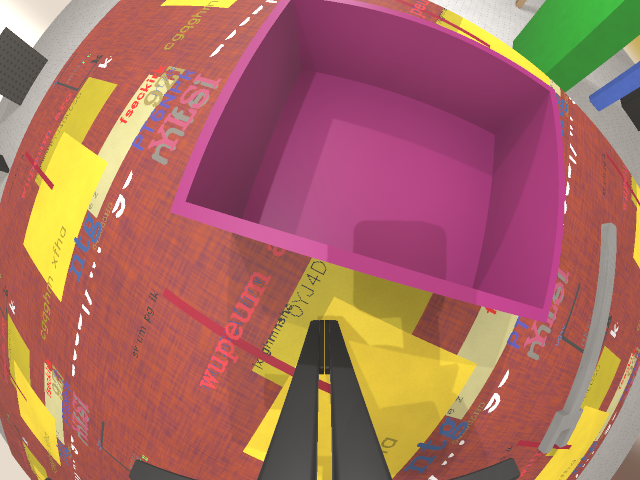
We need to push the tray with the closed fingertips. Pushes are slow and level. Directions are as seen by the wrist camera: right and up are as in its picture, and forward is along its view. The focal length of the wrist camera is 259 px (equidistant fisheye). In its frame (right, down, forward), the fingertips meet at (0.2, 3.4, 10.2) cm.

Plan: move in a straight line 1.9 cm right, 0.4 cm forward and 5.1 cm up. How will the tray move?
It slides along with almost no turn.

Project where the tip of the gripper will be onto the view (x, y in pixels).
(370, 199)
